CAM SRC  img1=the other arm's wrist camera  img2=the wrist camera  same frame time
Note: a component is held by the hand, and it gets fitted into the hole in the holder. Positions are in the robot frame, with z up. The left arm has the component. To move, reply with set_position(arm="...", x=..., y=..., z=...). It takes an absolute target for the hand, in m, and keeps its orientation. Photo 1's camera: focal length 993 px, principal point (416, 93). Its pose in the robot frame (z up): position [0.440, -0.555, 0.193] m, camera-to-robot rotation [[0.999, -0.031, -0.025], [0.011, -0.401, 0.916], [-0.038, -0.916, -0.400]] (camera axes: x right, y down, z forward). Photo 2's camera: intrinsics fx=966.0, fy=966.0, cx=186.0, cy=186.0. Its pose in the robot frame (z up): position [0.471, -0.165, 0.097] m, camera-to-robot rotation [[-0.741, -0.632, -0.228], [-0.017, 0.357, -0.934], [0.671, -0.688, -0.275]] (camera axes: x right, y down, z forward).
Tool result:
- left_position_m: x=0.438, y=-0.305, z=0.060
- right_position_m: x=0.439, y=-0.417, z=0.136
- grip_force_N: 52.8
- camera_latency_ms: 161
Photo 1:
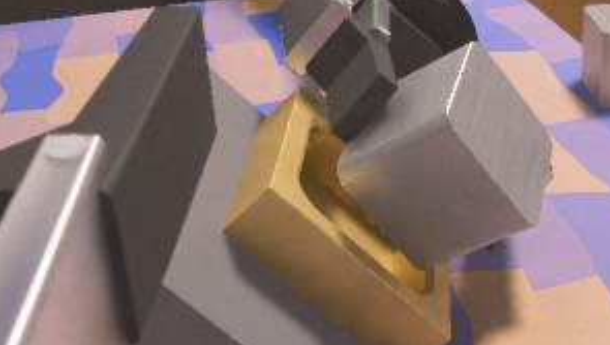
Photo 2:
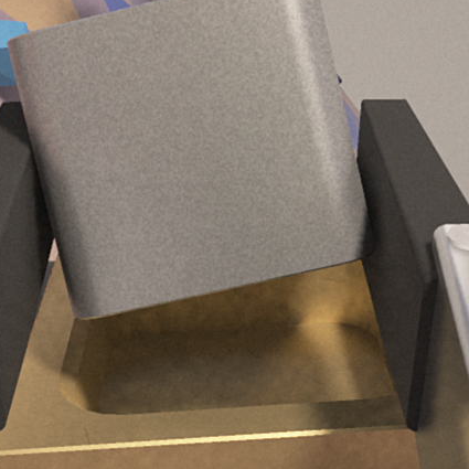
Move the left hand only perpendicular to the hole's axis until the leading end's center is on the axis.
set_position(arm="left", x=0.437, y=-0.308, z=0.061)
